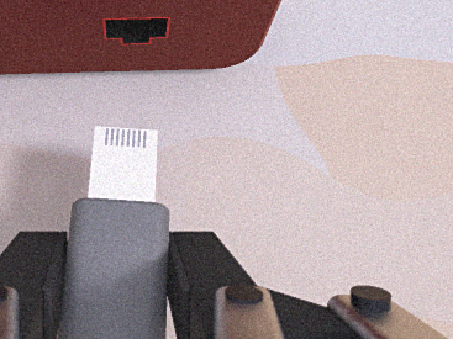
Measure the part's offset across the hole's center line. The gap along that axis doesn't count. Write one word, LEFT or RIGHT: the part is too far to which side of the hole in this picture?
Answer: LEFT

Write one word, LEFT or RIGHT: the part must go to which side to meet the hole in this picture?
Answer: RIGHT

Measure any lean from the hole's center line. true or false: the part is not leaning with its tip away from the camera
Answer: false

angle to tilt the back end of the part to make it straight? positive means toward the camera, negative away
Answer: -6°

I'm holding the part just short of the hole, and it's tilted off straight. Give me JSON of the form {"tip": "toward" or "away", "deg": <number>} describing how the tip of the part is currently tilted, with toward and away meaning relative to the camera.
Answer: {"tip": "away", "deg": 6}

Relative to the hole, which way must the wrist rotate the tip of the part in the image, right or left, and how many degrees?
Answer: Left, 5 degrees

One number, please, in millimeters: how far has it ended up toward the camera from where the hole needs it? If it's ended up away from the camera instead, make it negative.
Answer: -4.6 mm
